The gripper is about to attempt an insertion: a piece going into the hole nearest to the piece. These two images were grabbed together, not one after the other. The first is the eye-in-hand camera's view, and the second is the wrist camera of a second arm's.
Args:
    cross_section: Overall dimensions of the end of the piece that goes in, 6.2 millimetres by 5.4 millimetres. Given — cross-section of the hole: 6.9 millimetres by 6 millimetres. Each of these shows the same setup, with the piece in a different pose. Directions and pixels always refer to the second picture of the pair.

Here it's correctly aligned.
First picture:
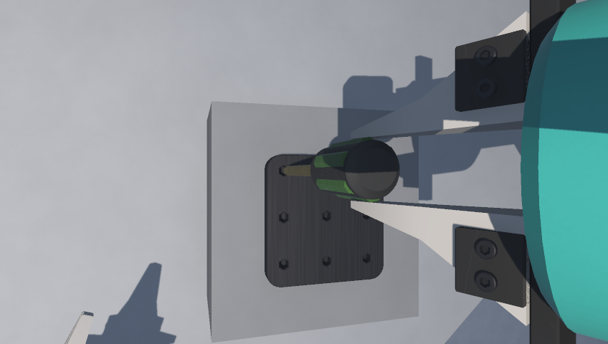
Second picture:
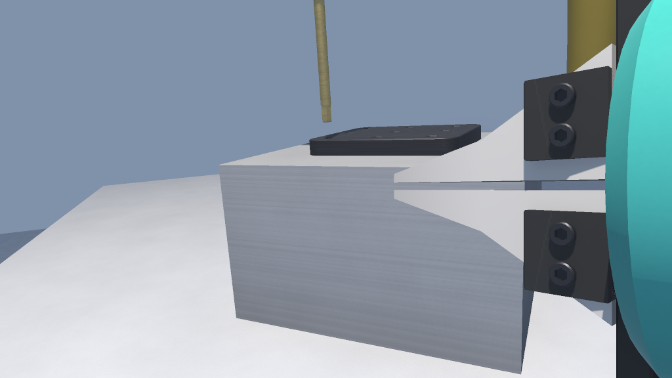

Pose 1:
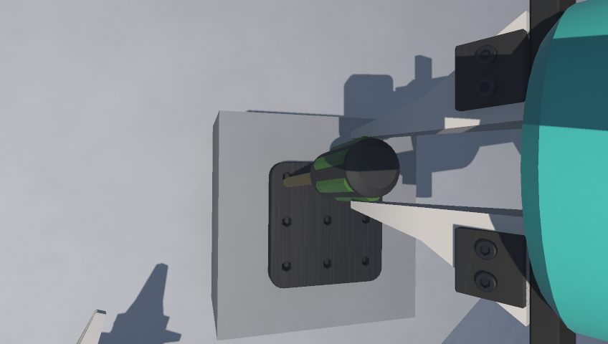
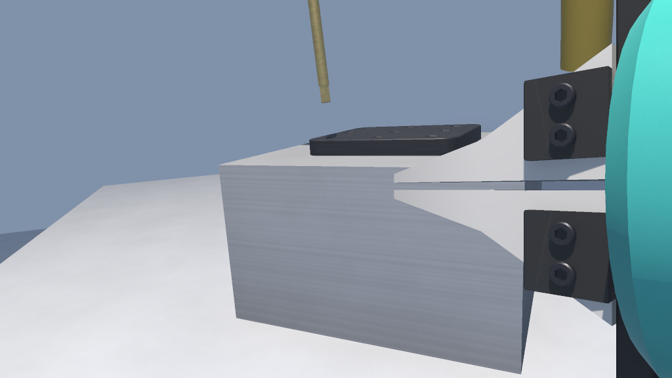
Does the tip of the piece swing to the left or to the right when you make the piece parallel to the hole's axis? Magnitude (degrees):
3° left

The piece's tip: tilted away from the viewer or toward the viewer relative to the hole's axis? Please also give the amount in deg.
2° toward

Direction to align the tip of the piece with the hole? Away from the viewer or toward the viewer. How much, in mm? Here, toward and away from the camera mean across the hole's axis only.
6.4 mm away

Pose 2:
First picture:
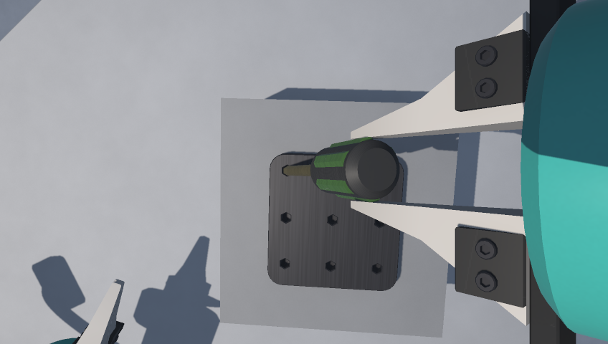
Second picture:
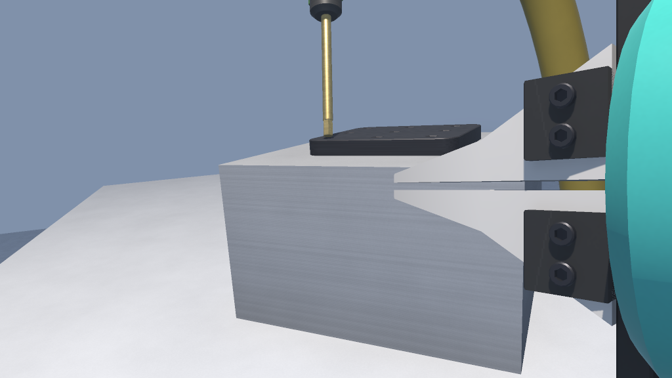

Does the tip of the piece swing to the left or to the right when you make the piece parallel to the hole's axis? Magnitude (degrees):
3° right

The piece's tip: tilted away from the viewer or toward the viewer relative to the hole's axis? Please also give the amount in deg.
21° toward

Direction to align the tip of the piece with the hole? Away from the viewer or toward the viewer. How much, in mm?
0.3 mm toward

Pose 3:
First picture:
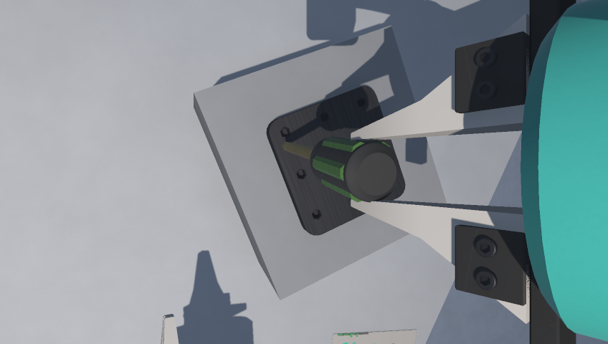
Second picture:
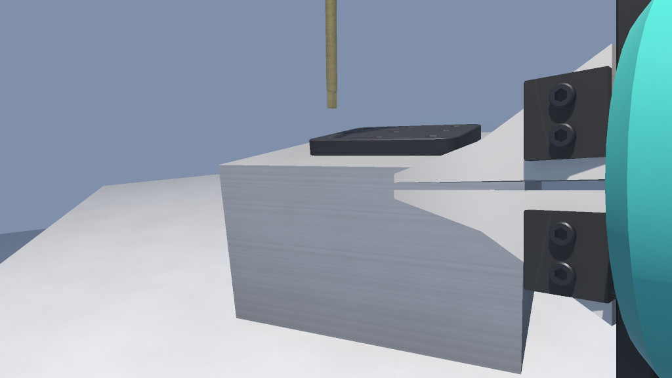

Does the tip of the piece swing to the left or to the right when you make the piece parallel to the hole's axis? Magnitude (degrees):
3° right

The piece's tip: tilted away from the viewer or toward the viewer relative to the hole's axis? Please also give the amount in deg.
3° away

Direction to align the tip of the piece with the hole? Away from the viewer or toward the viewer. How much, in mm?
9.7 mm away
